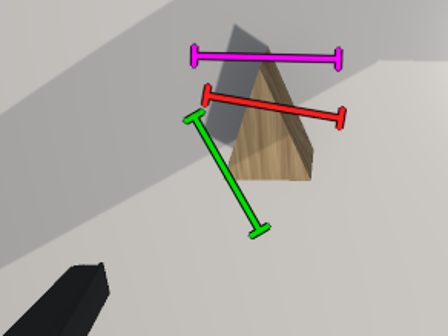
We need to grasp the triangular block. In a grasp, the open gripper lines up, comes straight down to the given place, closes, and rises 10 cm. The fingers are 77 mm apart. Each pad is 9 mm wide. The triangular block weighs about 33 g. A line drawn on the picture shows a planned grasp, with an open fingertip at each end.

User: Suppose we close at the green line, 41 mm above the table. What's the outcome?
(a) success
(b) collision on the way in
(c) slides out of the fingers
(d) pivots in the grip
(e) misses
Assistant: e
